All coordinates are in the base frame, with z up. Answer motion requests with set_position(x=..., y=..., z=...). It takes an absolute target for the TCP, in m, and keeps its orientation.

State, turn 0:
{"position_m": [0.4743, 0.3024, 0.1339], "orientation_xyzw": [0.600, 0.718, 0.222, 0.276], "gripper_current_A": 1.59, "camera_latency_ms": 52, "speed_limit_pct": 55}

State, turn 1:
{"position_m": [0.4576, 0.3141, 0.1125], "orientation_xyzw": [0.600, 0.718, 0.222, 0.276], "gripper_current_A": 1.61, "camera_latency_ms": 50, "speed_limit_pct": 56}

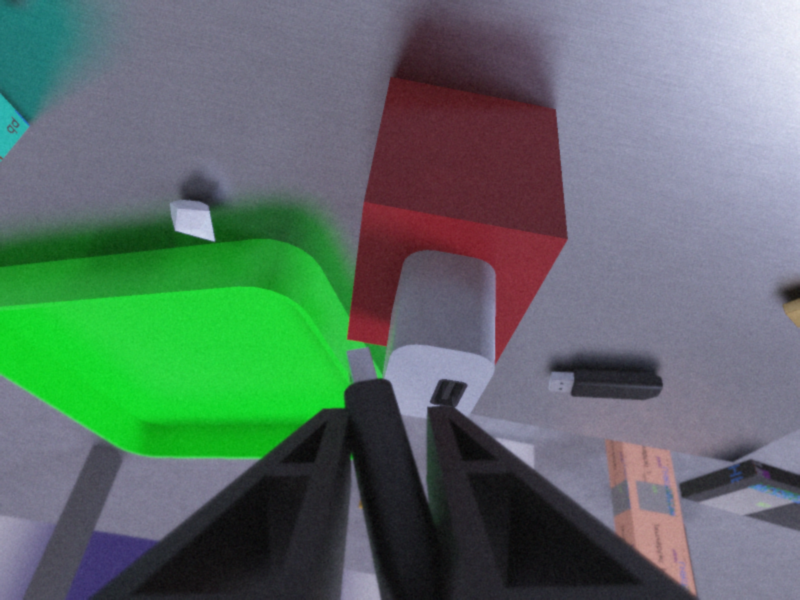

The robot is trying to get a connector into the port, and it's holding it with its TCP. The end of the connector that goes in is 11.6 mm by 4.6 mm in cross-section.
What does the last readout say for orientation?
[0.600, 0.718, 0.222, 0.276]

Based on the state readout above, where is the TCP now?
[0.4576, 0.3141, 0.1125]

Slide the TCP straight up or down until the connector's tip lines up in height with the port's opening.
set_position(x=0.4576, y=0.3141, z=0.1036)
